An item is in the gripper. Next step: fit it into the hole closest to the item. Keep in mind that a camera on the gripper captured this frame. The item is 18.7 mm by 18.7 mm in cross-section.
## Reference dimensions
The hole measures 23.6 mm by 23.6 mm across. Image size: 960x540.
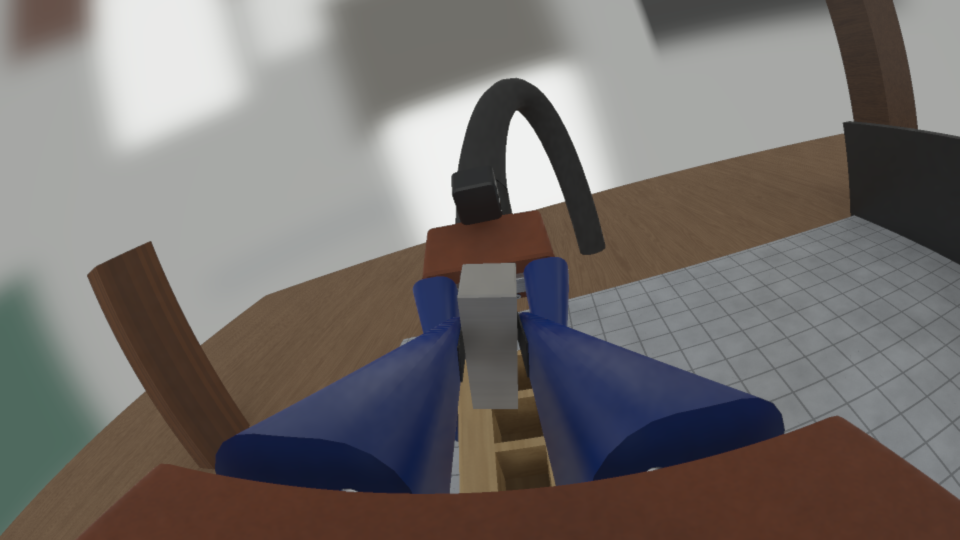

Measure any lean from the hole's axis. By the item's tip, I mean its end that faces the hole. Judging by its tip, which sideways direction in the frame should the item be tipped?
Right
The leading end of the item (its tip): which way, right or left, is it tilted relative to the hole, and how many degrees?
Left, 7°
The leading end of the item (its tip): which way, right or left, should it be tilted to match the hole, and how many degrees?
Right, 7°
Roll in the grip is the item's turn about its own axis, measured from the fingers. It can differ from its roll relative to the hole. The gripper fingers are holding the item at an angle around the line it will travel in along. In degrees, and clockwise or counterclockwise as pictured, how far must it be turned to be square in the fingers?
5 degrees, counterclockwise
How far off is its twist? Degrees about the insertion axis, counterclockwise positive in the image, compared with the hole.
-5
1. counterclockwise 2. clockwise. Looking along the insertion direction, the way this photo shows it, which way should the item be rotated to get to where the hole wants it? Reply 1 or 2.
1
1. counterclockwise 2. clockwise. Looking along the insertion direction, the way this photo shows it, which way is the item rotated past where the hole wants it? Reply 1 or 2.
2
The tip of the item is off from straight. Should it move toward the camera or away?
away
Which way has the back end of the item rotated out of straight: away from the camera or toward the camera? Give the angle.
Away from the camera, 2°
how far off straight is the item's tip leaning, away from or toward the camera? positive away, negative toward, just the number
-2°
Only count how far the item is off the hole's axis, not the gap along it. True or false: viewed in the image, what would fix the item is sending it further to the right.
True
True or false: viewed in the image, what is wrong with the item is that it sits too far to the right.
False
